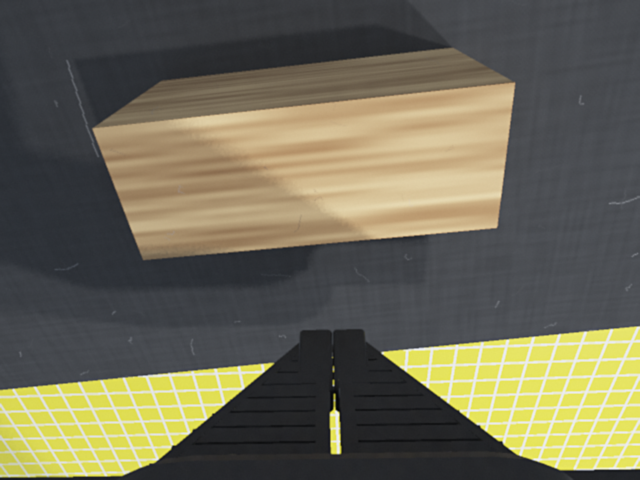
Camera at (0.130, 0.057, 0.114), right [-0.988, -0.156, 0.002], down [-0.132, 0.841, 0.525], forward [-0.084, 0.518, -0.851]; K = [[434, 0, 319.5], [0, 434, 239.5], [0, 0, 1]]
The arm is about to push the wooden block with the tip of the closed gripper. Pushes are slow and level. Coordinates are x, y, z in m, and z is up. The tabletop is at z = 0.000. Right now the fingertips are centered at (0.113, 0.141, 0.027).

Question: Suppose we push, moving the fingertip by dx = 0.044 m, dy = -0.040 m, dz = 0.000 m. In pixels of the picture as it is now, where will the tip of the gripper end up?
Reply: (164, 185)

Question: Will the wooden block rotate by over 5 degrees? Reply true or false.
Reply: true
